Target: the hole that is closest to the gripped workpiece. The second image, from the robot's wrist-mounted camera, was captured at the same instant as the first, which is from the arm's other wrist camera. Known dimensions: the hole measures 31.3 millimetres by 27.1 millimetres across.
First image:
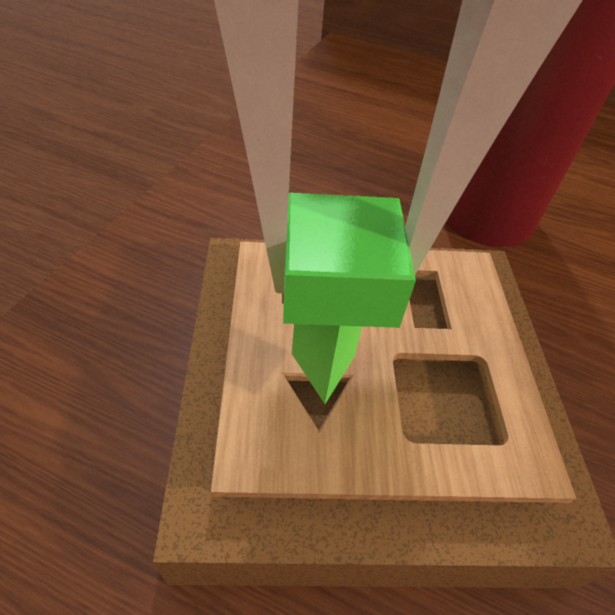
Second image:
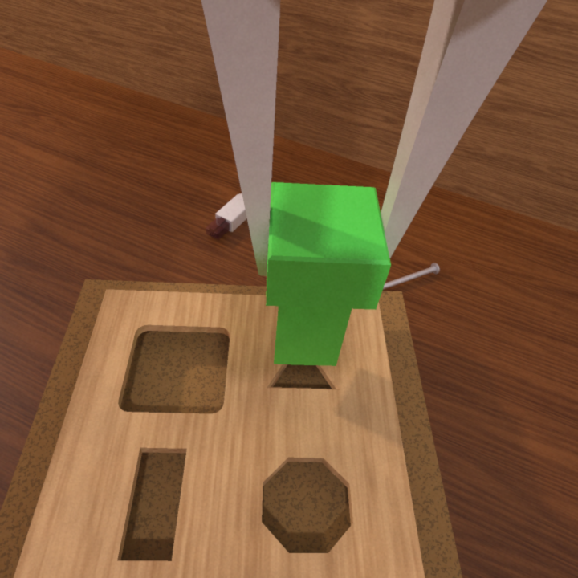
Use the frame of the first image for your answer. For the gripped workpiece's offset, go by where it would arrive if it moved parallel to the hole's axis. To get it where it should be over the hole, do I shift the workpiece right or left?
left
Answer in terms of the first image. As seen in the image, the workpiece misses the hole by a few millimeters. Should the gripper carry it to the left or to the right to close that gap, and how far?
To the left, 1 mm
